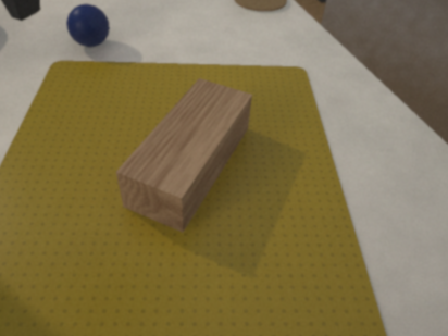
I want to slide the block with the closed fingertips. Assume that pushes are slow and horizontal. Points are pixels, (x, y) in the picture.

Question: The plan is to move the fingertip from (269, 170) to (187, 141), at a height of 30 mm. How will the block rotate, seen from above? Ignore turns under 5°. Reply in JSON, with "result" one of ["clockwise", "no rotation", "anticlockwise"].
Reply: {"result": "no rotation"}
